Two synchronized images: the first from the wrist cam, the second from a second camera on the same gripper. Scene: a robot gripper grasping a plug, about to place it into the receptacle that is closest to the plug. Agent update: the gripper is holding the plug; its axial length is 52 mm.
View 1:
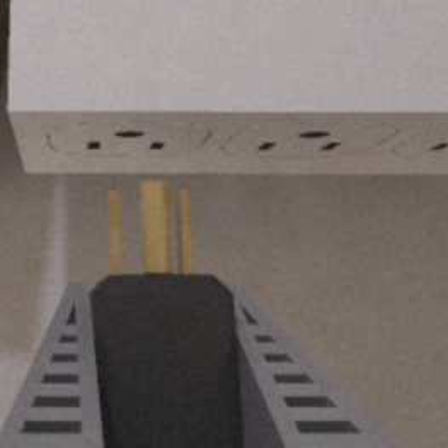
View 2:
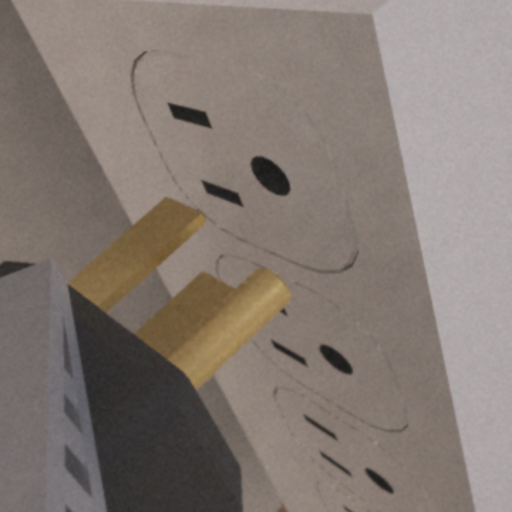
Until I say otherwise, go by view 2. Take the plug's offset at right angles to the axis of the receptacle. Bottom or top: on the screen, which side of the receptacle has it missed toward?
bottom

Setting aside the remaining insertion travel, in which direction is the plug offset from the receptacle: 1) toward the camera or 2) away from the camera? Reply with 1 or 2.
1
